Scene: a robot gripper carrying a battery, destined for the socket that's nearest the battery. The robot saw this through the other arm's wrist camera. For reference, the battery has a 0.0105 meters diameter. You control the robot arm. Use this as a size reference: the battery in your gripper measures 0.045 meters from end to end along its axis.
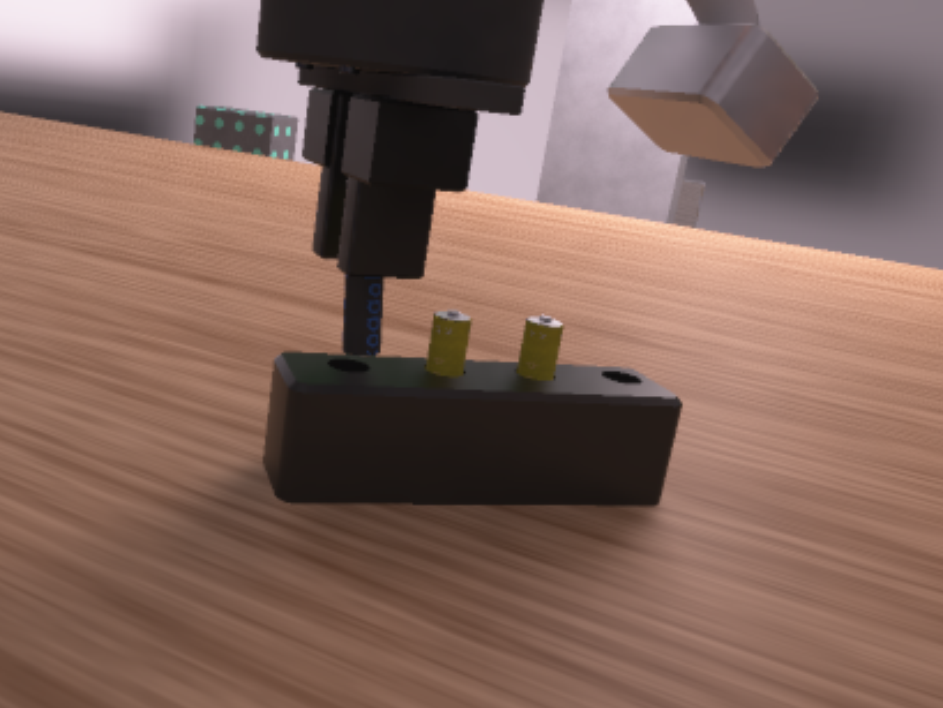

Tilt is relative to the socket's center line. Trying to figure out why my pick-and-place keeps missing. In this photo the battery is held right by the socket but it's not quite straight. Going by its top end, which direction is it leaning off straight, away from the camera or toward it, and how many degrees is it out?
Away from the camera, 5.9°
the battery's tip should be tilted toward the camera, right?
no
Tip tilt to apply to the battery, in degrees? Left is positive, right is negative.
+5.3°
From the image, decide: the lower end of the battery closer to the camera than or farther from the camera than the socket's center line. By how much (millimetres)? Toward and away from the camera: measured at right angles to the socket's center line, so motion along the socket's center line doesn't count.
2 mm farther
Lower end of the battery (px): x=361, y=352
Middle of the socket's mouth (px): x=348, y=365
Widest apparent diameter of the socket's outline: 43 px
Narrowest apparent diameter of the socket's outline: 13 px
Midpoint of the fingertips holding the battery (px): x=365, y=266
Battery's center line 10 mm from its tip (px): x=362, y=316
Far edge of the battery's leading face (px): x=361, y=349
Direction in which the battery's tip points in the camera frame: [-0.03, 0.99, 0.15]
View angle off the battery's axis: 79.3°
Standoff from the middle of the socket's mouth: 4 mm
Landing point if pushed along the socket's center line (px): x=359, y=365
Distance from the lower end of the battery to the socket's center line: 3 mm
